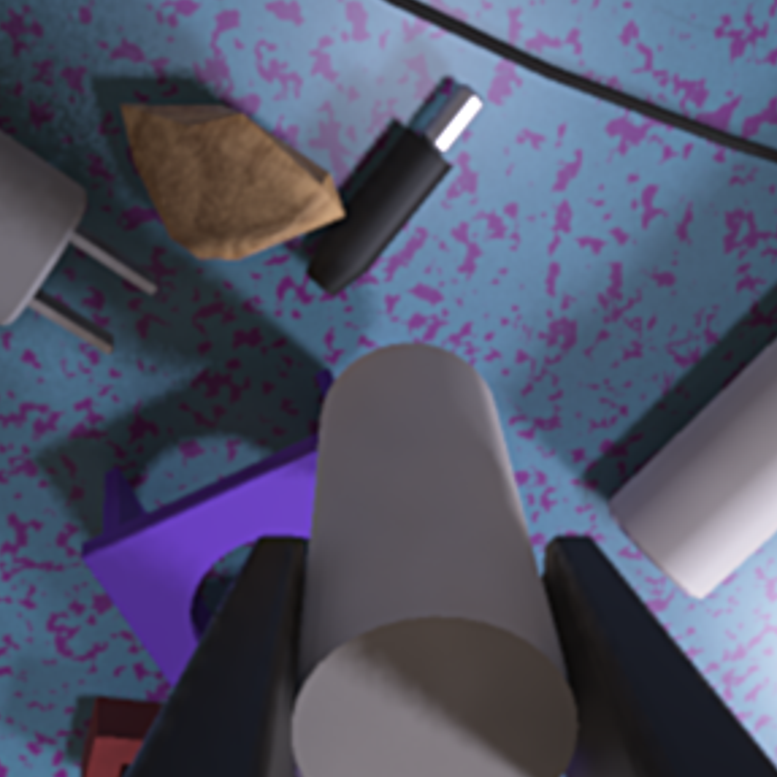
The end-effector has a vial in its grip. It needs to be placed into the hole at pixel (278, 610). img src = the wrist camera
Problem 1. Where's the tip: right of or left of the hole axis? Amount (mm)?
Right, 30.4 mm

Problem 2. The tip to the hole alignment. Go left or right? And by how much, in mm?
Left, 30.4 mm

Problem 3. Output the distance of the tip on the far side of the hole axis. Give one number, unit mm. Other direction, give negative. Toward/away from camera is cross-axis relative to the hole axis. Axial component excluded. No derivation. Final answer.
-29.0

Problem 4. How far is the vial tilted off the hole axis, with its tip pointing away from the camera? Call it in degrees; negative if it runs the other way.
6

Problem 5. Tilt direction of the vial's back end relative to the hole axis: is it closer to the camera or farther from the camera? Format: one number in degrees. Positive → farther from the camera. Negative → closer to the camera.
-6

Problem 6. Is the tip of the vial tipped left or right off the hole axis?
Right

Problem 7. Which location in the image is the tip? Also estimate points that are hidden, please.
(408,423)

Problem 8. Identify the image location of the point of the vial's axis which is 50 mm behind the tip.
(422,595)

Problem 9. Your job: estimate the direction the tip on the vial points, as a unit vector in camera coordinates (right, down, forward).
[0.00, -0.48, 0.88]

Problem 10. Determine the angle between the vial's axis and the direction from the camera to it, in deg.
23°

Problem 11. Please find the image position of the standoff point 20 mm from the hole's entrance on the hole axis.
(294,682)

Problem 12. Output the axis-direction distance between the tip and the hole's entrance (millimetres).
4.9 mm

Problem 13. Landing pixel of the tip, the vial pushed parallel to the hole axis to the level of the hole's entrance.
(401,410)

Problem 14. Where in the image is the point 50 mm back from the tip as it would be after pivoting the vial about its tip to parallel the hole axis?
(506,605)
